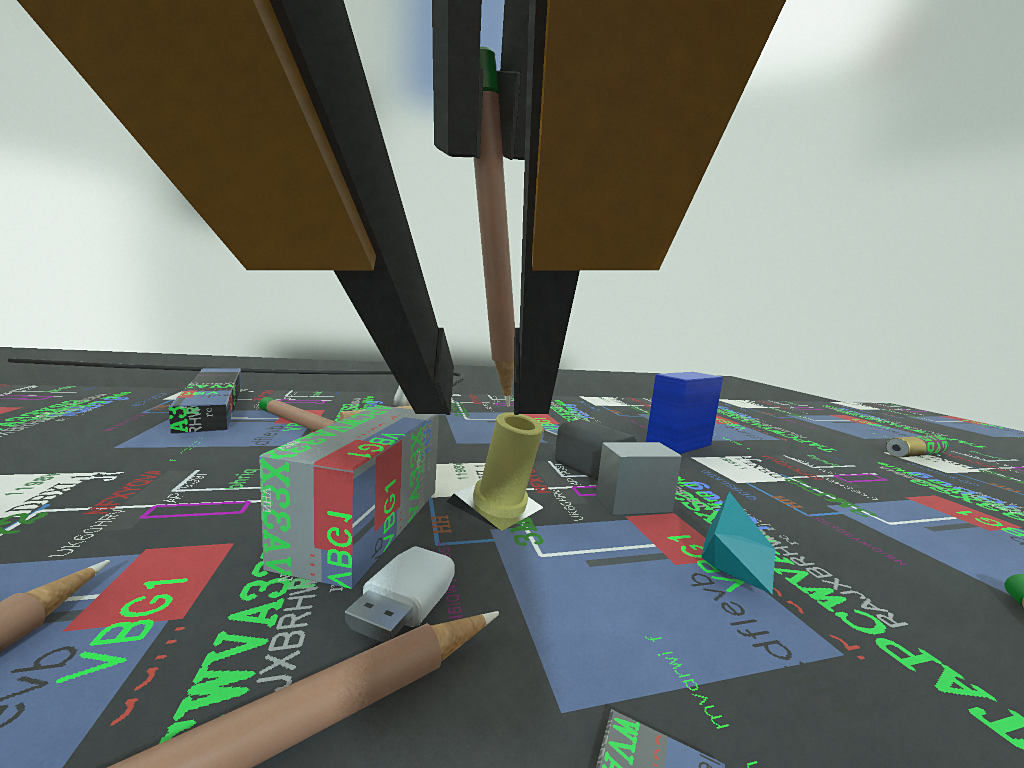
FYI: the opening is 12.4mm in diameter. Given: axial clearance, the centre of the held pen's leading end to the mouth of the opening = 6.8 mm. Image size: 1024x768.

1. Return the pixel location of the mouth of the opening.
[520, 422]
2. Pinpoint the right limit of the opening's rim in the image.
[535, 426]
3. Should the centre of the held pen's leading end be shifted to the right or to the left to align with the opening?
right
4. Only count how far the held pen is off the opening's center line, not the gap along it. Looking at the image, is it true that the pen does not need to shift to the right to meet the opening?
No
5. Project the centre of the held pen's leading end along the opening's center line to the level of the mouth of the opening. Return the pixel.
[504, 422]
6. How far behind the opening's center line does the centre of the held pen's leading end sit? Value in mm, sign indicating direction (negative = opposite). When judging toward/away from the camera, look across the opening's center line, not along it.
-3.7
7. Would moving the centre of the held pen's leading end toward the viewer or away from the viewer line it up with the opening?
away
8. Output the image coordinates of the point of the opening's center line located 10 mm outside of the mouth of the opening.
[526, 399]
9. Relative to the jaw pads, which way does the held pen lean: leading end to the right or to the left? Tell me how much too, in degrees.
right, 2°
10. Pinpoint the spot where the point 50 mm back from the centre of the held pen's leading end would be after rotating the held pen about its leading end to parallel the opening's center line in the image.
[541, 276]
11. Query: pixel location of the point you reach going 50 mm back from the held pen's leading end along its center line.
[497, 273]
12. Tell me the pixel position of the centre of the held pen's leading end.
[508, 406]
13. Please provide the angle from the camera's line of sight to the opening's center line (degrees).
67°
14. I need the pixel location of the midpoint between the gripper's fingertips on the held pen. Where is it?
[486, 154]
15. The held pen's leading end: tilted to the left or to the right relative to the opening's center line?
right
